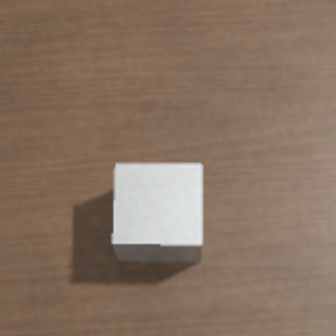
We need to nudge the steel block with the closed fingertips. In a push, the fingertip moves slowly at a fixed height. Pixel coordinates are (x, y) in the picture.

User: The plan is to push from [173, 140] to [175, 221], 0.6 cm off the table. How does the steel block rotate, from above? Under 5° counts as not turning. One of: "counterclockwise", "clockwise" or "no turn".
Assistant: clockwise
